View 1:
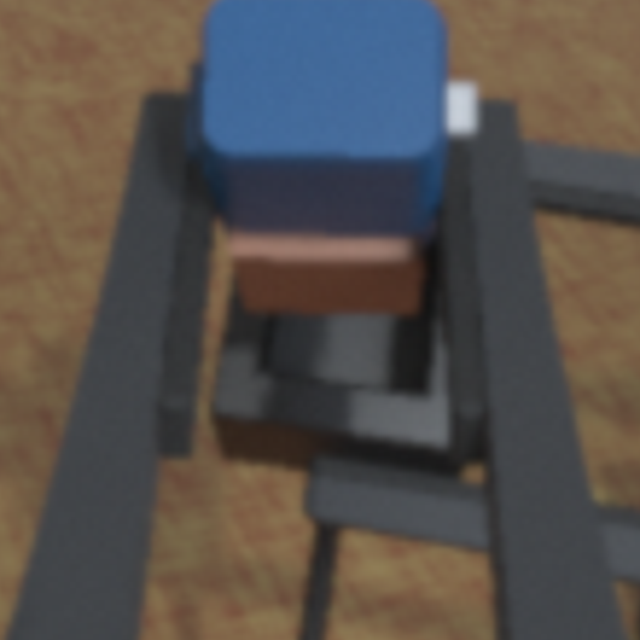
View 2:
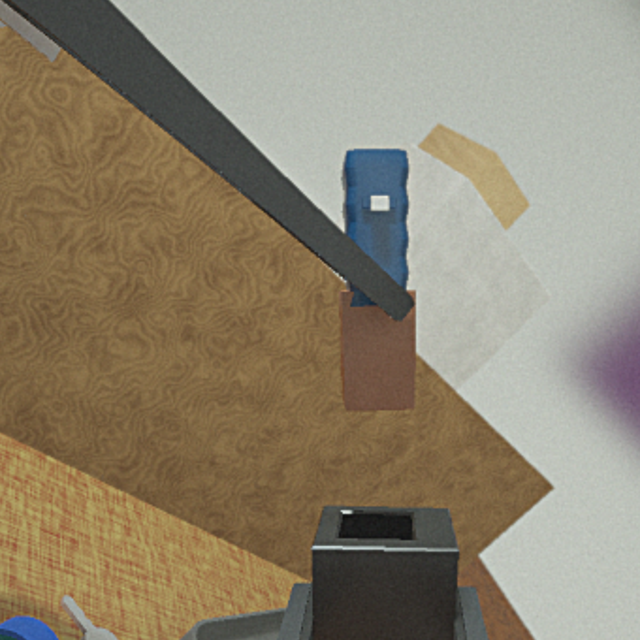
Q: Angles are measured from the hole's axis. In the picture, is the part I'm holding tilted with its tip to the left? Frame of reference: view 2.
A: No

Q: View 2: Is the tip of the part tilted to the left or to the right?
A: The tip is tilted to the right.

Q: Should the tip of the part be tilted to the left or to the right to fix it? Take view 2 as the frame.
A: The tip should be tilted to the left.

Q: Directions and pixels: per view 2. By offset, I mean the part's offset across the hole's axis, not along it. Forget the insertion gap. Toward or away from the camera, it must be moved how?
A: Toward the camera
